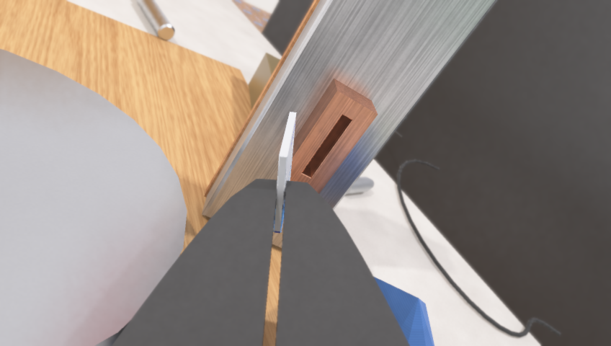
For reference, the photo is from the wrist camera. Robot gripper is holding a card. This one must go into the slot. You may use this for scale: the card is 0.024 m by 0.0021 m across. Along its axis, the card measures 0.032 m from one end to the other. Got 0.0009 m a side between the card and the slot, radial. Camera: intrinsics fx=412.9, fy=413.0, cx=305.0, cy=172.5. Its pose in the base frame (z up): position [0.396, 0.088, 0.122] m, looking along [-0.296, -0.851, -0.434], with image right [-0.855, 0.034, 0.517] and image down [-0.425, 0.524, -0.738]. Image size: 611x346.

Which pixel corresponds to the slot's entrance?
[326, 147]
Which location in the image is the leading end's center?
[290, 146]
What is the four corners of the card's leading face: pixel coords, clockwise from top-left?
[289, 111], [296, 112], [290, 177], [284, 177]
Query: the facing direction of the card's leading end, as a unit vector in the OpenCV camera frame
[0.05, -0.47, 0.88]
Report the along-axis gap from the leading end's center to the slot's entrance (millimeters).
2
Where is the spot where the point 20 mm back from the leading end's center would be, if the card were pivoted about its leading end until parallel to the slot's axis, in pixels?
[290, 178]
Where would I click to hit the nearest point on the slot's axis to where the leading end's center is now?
[326, 151]
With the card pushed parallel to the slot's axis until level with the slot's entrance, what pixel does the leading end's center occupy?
[290, 142]
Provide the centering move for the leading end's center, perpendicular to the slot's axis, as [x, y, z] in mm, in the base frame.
[-11.6, 0.0, 4.5]
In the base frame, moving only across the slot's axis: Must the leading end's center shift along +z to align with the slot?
Yes
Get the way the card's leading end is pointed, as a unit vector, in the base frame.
[-0.10, -0.99, 0.00]
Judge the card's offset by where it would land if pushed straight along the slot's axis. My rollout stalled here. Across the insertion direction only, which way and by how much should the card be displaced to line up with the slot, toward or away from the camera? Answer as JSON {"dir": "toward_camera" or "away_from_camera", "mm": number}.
{"dir": "away_from_camera", "mm": 3}
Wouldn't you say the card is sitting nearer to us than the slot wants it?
Yes
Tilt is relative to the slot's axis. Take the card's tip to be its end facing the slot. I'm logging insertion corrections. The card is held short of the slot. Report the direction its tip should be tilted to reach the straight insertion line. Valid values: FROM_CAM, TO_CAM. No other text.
TO_CAM
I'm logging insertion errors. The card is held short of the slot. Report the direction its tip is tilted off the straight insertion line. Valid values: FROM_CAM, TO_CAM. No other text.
FROM_CAM
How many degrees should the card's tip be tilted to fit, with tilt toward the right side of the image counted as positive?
-5°
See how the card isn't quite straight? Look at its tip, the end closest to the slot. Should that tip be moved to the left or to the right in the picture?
Left
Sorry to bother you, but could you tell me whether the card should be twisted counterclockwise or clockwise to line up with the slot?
Clockwise
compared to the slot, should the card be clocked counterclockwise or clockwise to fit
clockwise
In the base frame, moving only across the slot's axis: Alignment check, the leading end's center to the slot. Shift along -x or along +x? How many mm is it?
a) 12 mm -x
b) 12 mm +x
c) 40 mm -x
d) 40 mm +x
a
